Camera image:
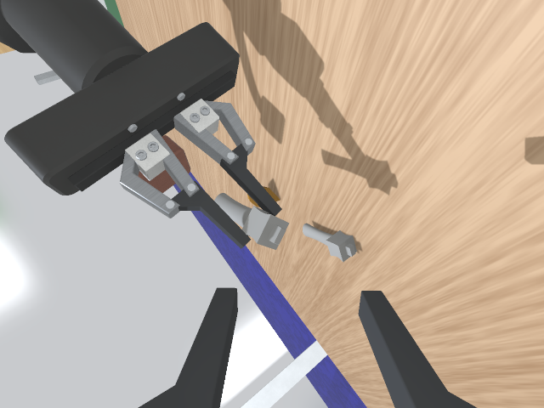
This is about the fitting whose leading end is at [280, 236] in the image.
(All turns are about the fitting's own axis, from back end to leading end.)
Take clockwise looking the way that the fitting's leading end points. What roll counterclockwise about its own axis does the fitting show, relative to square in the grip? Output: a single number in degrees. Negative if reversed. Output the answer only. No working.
-28
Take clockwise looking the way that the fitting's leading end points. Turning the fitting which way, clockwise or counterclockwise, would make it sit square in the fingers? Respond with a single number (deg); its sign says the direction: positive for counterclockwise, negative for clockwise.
28
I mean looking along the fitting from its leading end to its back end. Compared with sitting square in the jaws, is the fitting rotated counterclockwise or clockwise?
counterclockwise
